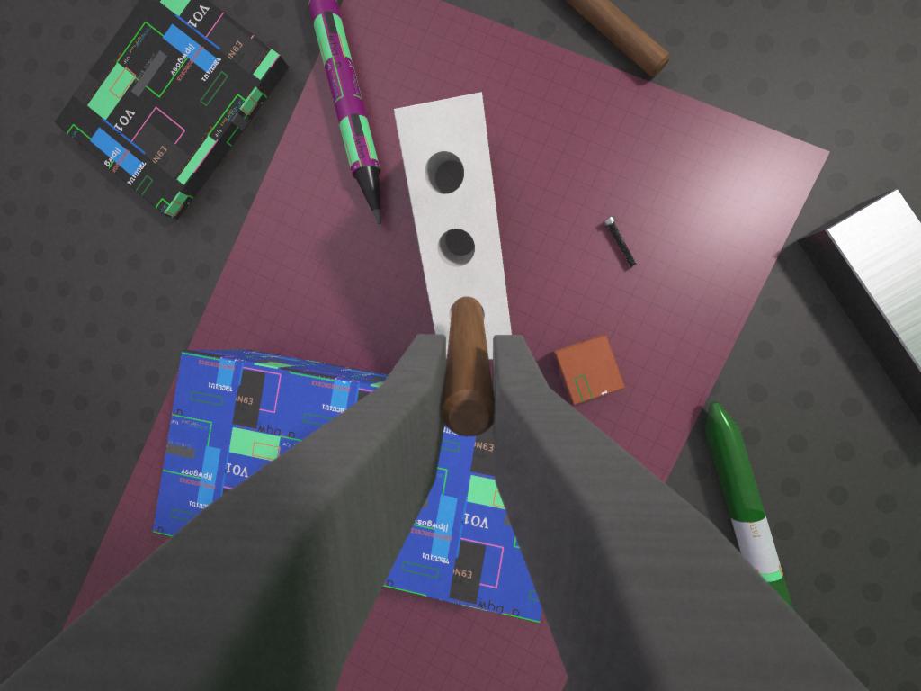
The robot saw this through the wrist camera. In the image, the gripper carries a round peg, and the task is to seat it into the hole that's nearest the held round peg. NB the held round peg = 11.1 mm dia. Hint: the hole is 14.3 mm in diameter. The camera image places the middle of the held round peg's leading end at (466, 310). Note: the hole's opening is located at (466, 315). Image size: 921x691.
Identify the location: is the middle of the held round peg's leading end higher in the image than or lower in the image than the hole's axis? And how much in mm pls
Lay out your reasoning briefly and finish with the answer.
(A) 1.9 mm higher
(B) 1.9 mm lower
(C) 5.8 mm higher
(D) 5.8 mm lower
Tip at (466, 310), hole at (466, 315)
Gap along the axis ≈ 14.1 mm
Pushed straight in, it lands at (468, 301)
Its miss has a component of 14.2 px up in the image
Scale that way ≈ 2.43 px/mm
Offset = 14.2 / 2.43 = 5.8 mm
Answer: C

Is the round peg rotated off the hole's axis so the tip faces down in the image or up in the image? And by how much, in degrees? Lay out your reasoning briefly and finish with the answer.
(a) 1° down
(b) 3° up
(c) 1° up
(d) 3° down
Tip at (466, 310)
50 mm back along its center line: (467, 368)
If it were straight, that would be at (459, 360)
The difference has a component of 8.3 px down in the image
At about 3.7 px/mm, that's 8.3 / 3.7 = 2.2 mm
Its back end leans asin(2.2 / 50) = 3° that way, so its tip points up in the image
Answer: b

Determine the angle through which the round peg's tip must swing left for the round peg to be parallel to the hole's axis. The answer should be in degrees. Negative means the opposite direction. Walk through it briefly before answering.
Tip at (466, 310)
50 mm back along its center line: (467, 368)
If it were straight, that would be at (459, 360)
The difference has a component of 8.4 px right
At about 3.98 px/mm, that's 8.4 / 3.98 = 2.1 mm
Its back end leans asin(2.1 / 50) = 2° that way, so its tip points left
Answer: -2
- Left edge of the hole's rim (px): (449, 315)
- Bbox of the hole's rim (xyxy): [449, 297, 484, 332]
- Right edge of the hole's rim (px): (484, 315)
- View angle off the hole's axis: 15°
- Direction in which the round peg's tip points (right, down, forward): [0.01, -0.37, 0.93]
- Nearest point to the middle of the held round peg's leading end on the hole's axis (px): (465, 325)
